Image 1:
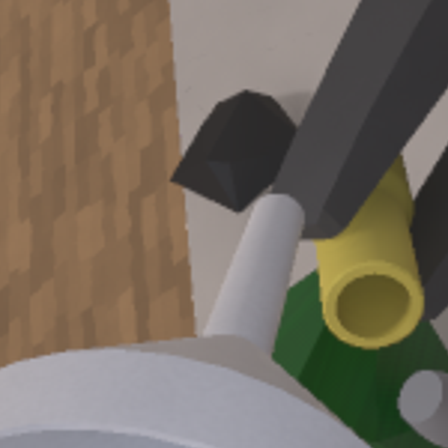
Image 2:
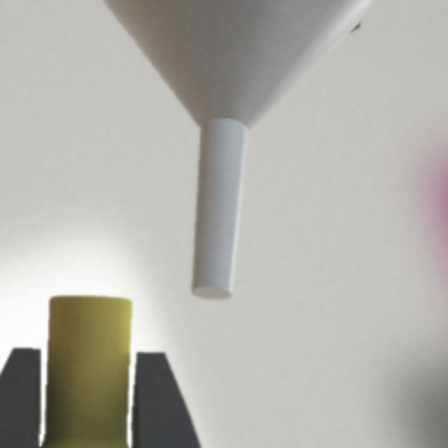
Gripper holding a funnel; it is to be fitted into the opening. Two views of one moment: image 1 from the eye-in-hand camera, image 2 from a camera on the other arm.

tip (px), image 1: (279, 215)
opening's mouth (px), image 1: (373, 306)
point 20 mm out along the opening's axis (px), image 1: (386, 387)
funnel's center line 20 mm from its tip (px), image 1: (250, 302)
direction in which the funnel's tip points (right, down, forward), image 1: [0.16, -0.65, 0.74]
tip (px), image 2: (211, 293)
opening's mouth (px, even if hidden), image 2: (90, 298)
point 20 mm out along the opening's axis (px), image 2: (95, 184)
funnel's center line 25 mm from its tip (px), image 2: (221, 164)
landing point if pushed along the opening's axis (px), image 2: (211, 302)
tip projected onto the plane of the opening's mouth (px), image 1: (278, 210)
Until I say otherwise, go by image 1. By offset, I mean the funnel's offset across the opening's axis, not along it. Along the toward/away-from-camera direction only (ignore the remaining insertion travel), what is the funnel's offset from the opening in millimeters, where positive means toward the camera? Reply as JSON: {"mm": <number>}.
{"mm": 17}
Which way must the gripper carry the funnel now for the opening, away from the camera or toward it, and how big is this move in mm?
Away from the camera, 17 mm.
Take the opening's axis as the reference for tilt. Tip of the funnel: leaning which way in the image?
Right
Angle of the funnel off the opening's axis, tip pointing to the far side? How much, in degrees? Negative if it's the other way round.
-3.4
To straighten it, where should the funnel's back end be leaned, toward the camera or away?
It should be leaned toward the camera.
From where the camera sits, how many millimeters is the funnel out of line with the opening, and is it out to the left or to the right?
11 mm, to the left
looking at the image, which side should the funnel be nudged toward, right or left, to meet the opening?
right
